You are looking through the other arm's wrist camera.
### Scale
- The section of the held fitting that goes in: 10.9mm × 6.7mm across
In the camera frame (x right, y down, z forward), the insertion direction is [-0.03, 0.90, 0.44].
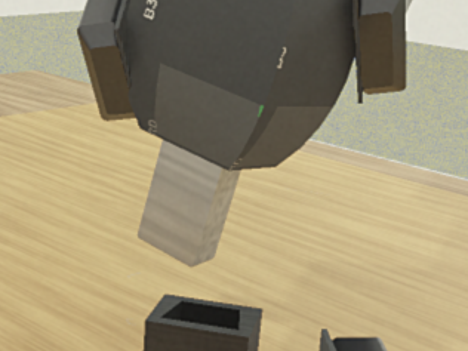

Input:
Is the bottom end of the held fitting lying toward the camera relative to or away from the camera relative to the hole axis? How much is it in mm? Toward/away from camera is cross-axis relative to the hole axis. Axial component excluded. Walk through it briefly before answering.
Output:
Tip at (178, 250), hole at (204, 314)
Gap along the axis ≈ 9.2 mm
Pushed straight in, it lands at (174, 308)
Its miss has a component of 3.6 px away from the camera
Scale that way ≈ 2.67 px/mm
Offset = 3.6 / 2.67 = 1.3 mm
Answer: away, 1.3 mm

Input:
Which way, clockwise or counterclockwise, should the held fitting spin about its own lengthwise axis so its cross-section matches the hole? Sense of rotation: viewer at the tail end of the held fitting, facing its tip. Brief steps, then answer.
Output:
Across its tip, its midline runs from (153, 236) to (204, 264)
Matched to the hole, that would run from (145, 239) to (210, 261)
So it's rolled about 26° clockwise
Answer: counterclockwise
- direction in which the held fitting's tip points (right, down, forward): [-0.24, 0.87, 0.44]
